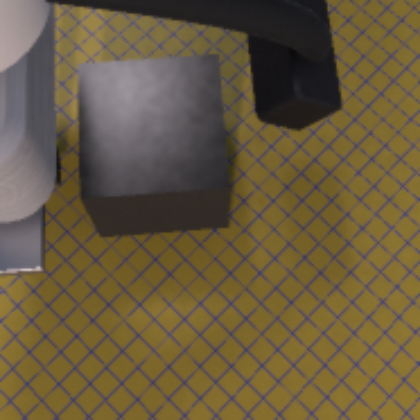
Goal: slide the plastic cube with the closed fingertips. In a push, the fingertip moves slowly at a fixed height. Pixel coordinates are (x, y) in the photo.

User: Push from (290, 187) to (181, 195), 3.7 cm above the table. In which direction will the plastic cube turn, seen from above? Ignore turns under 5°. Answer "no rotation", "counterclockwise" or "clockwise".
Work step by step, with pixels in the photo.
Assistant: In the photo, it goes mostly left.
The center of mass is at (157, 149). Projected to the push's height, it's at (155, 141).
The push's line passes below the center of mass.
Pushing left, below the center of mass, turns it clockwise.
Answer: clockwise
